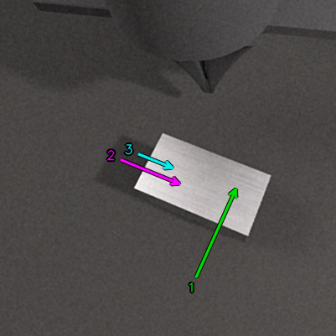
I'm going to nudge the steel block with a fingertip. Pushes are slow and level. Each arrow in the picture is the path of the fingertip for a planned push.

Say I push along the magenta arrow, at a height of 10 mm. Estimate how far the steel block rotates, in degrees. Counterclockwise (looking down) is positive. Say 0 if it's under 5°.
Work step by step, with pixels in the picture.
The push goes from (121, 159) to (178, 183).
In the picture, it goes mostly right.
The center of mass is at (206, 191). Projected to the push's height, it's at (208, 195).
The push's line passes through the center of mass.
Pushing right, through the center of mass, slides it with almost no turn.
Answer: 0
